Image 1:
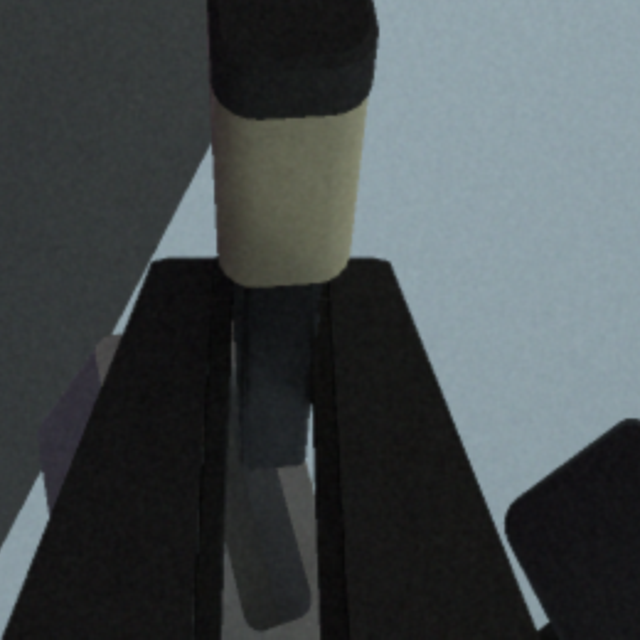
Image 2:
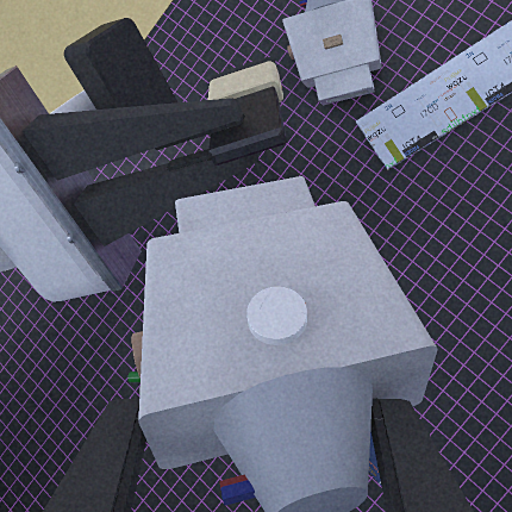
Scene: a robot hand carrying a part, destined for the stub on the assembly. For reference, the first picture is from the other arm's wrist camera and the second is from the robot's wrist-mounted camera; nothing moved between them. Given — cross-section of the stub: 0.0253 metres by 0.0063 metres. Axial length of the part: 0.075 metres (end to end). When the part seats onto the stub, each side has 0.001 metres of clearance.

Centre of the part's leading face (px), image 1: (247, 488)
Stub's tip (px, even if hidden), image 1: (264, 342)
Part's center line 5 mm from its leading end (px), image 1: (237, 501)
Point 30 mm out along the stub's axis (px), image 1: (260, 461)
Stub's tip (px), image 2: (247, 149)
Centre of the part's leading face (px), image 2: (242, 207)
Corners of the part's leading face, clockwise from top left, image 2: (174, 199), (304, 174), (304, 215), (183, 239)
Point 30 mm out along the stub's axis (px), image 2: (250, 200)
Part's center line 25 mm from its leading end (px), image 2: (261, 280)
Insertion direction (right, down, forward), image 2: [-0.07, -0.48, 0.88]
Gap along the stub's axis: 29.8 mm
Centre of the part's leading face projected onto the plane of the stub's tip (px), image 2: (241, 156)
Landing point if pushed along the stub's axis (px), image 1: (249, 372)
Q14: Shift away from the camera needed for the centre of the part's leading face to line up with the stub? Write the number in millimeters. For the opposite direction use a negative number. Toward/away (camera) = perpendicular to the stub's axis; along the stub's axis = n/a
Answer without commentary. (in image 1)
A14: 3.1
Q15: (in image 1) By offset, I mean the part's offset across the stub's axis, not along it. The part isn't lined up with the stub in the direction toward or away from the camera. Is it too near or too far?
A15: Too near
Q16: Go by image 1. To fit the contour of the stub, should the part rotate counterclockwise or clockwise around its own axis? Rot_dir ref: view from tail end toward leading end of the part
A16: Counterclockwise
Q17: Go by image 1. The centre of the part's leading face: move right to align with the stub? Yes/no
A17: Yes
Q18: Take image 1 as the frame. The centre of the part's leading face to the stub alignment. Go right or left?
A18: Right
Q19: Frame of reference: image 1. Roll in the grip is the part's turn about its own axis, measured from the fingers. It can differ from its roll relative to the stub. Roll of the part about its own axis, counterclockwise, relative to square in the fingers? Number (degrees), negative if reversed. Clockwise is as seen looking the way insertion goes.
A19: 3
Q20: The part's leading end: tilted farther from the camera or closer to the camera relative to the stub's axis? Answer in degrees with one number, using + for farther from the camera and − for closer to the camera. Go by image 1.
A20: -4
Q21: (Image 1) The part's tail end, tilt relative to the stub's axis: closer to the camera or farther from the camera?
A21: Farther
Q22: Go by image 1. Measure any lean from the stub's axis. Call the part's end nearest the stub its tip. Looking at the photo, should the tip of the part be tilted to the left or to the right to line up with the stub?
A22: To the left.
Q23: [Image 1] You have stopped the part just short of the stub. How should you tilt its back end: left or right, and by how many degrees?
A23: Right, 15°
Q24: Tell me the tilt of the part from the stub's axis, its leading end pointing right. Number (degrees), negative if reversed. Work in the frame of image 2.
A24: -9
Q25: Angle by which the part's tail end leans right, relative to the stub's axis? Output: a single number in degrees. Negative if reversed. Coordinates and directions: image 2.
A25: 9
